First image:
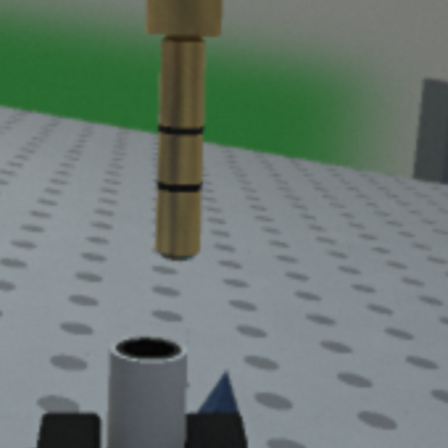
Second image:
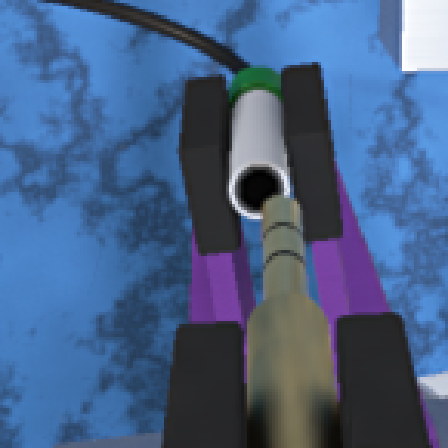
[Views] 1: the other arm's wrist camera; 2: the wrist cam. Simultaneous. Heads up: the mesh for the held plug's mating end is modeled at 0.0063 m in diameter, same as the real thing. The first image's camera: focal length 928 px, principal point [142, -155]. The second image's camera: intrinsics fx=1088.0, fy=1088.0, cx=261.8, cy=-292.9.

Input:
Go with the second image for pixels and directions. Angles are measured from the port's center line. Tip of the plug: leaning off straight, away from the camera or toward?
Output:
Toward
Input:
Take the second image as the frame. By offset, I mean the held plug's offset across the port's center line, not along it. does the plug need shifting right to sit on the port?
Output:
no
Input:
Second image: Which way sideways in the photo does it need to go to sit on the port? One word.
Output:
left
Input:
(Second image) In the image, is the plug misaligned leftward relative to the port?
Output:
No
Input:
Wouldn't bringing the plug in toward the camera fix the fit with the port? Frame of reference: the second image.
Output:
No
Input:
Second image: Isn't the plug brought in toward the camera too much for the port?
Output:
Yes
